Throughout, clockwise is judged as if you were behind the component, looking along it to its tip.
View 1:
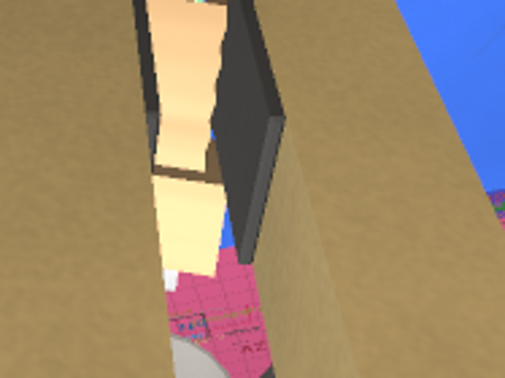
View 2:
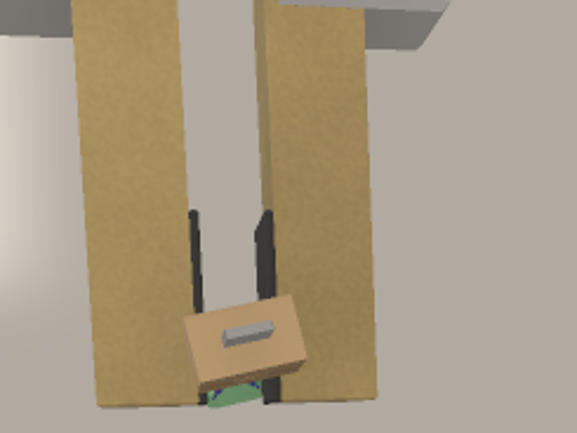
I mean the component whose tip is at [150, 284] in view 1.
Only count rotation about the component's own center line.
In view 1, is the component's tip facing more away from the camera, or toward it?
away
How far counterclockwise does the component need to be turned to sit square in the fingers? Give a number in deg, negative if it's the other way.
+11
